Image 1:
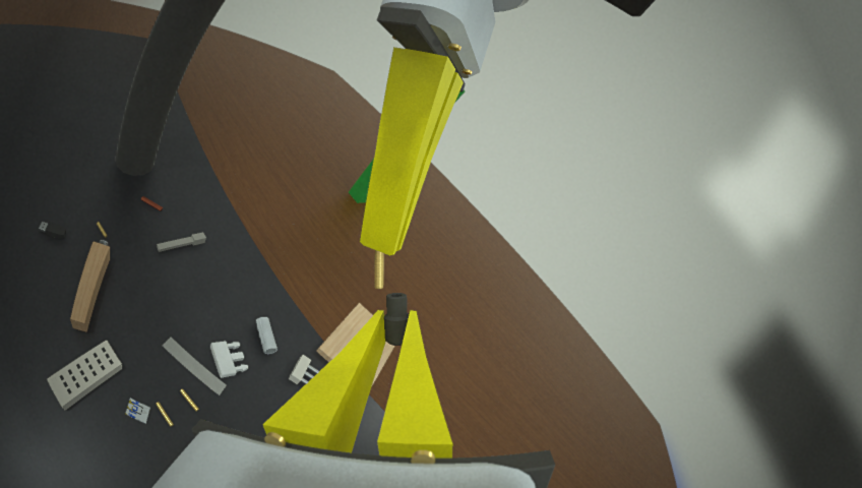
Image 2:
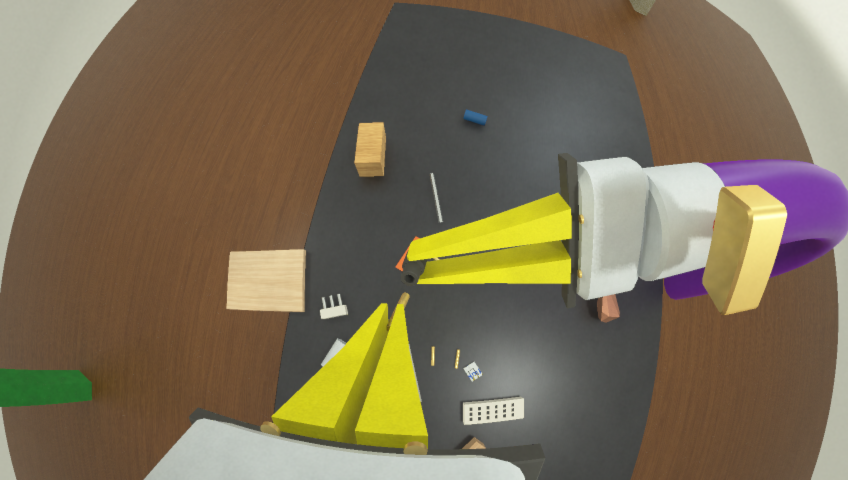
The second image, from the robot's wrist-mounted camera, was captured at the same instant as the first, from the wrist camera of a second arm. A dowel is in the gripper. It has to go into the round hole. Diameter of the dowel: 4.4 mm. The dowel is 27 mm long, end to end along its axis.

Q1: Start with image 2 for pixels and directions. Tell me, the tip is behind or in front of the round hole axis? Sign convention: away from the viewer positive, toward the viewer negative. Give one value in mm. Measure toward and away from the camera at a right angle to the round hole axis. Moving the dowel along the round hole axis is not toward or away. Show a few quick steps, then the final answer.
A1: Image 2: tip at (406, 295), round hole at (409, 279)
Image 1: tip at (378, 288), round hole at (396, 295)
Let g be the gap along the axis, d the offset away from image 2's camera, and s the offset to the right in image 2
s ≈ 1.2 mm
In image 2 it looks 9.0 mm out along the axis: 0.63 g + 0.78 d = 9.0
In image 1 it looks 3.7 mm out along the axis: 0.96 g + 0.16 d - 0.21 s = 3.7
Solving: g = 2.5 mm, d = 9.5 mm
Final answer: 9.5
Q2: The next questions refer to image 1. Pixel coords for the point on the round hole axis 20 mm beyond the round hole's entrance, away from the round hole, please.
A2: (395, 253)
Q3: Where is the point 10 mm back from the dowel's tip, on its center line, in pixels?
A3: (379, 267)
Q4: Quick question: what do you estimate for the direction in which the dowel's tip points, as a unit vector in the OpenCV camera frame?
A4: [-0.02, 1.00, 0.03]
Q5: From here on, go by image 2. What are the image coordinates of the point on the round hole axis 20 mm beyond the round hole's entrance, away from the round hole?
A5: (400, 303)
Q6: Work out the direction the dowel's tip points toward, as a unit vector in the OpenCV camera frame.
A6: [0.25, -0.47, 0.85]
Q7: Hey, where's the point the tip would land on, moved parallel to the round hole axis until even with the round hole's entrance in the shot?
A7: (406, 292)
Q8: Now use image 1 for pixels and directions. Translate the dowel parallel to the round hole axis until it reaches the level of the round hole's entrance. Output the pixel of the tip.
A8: (379, 292)
